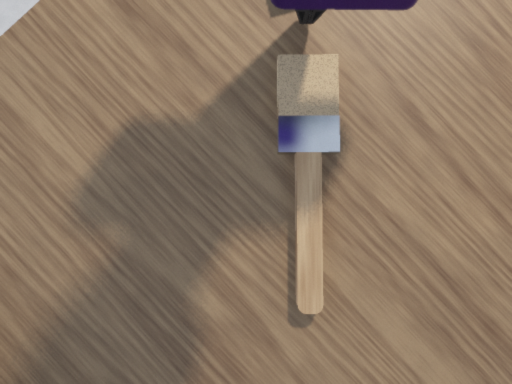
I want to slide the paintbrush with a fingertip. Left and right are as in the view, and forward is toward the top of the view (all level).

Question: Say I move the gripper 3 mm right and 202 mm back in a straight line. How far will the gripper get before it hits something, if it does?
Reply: About 25 mm
